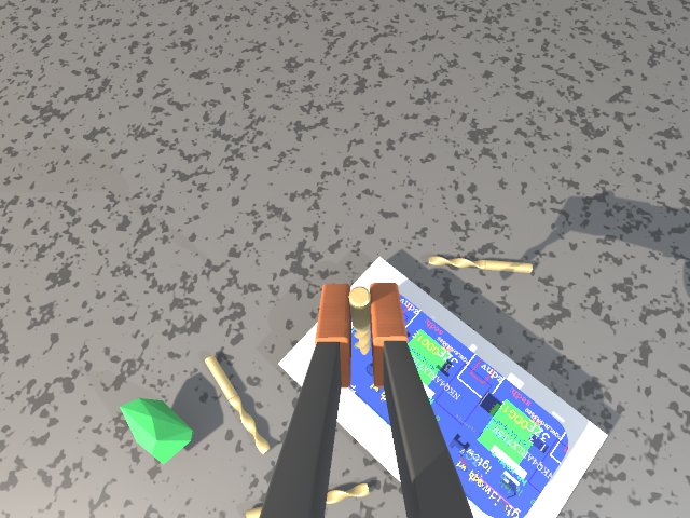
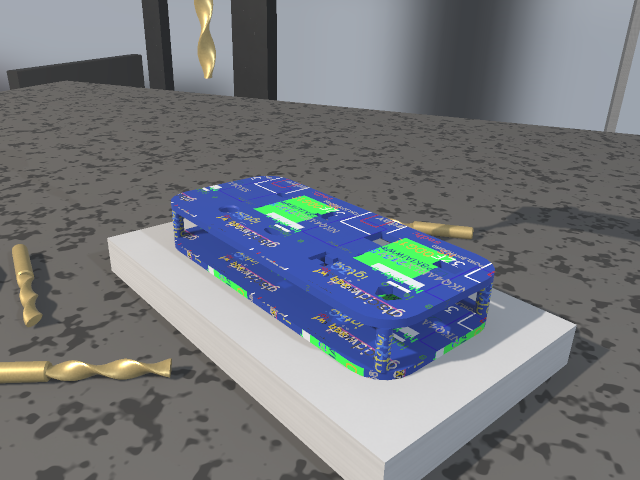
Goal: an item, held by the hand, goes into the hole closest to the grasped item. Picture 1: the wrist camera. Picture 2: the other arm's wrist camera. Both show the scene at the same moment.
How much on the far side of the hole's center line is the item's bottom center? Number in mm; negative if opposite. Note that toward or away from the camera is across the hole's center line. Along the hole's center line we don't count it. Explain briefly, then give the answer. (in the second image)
Bottom at (208, 77), hole at (229, 209)
Gap along the axis ≈ 56.6 mm
Pushed straight in, it lands at (215, 208)
Its miss has a component of 1.5 px further from the camera
Scale that way ≈ 0.79 px/mm
Offset = 1.5 / 0.79 = 1.9 mm
Answer: 1.9
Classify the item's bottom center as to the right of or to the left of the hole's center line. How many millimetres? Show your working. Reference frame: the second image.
Bottom at (208, 77), hole at (229, 209)
Gap along the axis ≈ 56.6 mm
Pushed straight in, it lands at (215, 208)
Its miss has a component of 13.7 px to the left
Scale that way ≈ 2.27 px/mm
Offset = 13.7 / 2.27 = 6.0 mm
Answer: Left, 6.0 mm
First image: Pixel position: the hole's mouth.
(373, 368)
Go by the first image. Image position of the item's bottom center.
(363, 348)
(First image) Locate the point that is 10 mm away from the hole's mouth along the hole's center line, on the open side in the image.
(373, 365)
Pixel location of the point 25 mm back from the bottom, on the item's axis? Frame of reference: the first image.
(362, 335)
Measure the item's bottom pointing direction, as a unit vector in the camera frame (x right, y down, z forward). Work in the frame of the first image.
[0.05, 0.41, 0.91]
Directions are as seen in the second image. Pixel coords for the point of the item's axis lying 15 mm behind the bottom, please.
(205, 38)
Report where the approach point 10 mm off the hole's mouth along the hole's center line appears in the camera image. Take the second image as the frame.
(228, 187)
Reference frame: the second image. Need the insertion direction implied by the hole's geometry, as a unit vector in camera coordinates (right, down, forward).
[-0.03, 0.91, 0.41]
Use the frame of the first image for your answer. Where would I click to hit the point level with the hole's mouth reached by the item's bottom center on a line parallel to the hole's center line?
(363, 368)
